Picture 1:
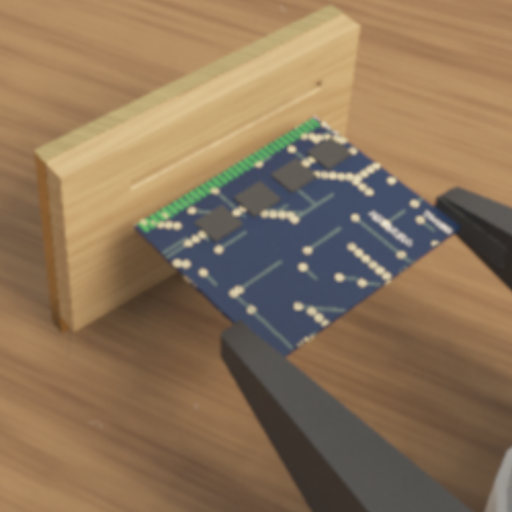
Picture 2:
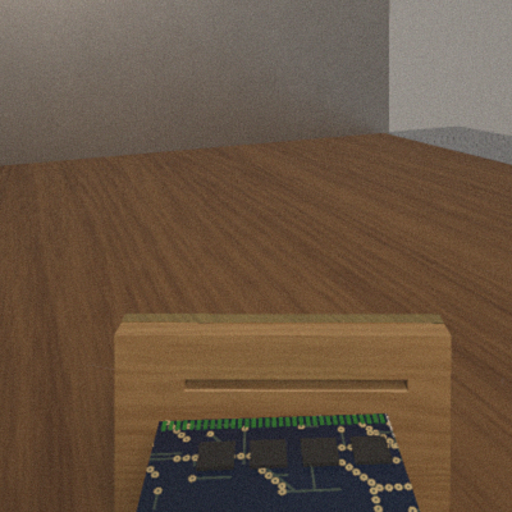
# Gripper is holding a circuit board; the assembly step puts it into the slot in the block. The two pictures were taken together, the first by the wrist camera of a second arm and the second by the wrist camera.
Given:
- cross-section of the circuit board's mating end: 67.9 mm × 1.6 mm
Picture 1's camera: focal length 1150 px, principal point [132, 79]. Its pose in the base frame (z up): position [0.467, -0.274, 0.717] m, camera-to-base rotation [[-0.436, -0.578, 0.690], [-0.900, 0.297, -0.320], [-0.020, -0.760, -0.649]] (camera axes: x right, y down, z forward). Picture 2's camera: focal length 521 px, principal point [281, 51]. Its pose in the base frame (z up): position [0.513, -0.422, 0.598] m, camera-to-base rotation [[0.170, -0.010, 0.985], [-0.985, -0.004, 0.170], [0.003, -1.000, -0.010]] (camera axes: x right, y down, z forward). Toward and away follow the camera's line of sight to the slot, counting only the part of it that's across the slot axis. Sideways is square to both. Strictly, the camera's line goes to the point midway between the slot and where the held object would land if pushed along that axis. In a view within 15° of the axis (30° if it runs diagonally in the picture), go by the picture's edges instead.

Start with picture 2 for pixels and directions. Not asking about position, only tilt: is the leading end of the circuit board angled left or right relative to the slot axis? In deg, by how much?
left, 3°
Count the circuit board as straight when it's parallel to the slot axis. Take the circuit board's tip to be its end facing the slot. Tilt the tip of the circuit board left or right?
Right
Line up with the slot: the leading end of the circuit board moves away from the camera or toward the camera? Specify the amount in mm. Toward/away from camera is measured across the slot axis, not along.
toward, 5.4 mm
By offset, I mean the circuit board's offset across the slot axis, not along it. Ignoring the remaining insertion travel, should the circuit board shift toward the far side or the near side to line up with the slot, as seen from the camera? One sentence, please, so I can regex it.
It should shift toward the near side.
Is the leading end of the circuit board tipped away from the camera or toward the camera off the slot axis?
toward
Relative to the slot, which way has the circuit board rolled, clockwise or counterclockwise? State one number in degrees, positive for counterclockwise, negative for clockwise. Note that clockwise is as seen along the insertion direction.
0
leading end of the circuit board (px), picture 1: [227, 169]
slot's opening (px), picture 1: [230, 132]
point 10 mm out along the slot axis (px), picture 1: [253, 151]
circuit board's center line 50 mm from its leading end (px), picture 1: [358, 280]
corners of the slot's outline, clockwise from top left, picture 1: [132, 180], [321, 80], [320, 88], [132, 188]
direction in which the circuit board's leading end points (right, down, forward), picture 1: [-0.62, -0.52, 0.59]
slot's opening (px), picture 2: [295, 385]
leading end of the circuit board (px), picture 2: [274, 419]
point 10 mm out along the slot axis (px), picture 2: [296, 407]
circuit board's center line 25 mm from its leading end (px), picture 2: [277, 493]
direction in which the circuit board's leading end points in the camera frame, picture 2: [-0.05, -0.04, 1.00]
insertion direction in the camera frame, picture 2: [0.00, -0.01, 1.00]
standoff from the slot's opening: 7.0 mm
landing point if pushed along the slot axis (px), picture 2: [274, 403]
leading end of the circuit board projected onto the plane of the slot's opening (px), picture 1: [212, 155]
